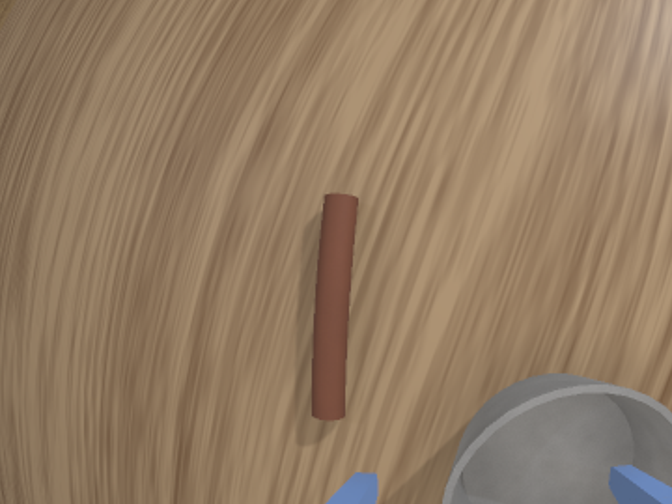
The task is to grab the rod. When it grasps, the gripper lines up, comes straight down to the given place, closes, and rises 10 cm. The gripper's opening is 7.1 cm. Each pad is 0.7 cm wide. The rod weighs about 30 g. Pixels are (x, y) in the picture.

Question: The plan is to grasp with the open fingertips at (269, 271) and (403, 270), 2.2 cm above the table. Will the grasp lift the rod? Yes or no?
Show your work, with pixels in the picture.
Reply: Way in: clear.
Between the pads: nothing. They close 0.3 cm short of it.
Answer: No
